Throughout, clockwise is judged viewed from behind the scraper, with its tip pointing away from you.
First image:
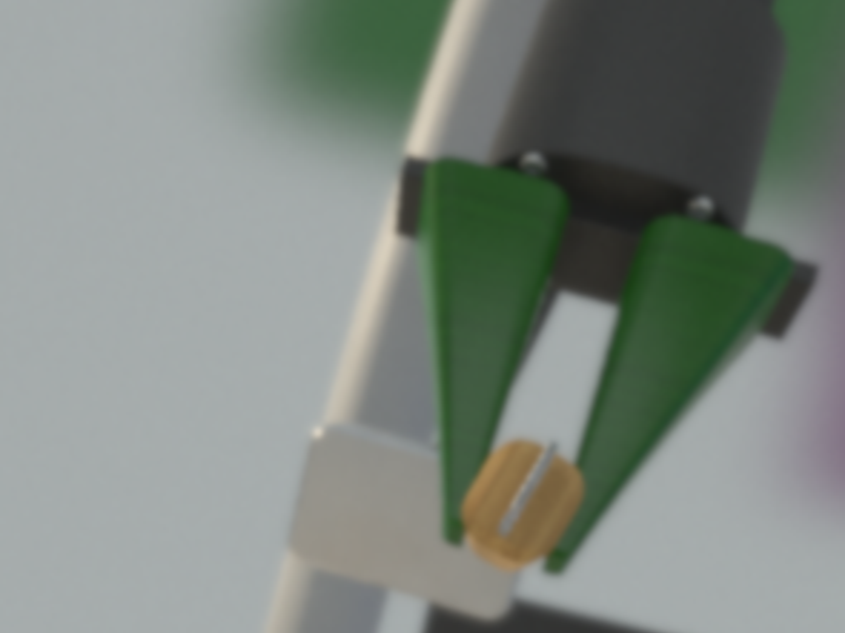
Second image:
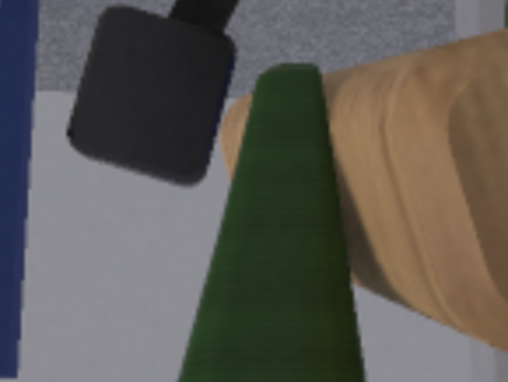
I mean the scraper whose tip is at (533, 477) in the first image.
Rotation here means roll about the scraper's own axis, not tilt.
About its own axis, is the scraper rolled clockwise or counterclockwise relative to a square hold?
counterclockwise

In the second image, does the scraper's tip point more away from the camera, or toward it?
away

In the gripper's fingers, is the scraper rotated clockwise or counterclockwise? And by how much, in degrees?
counterclockwise, 13.5°
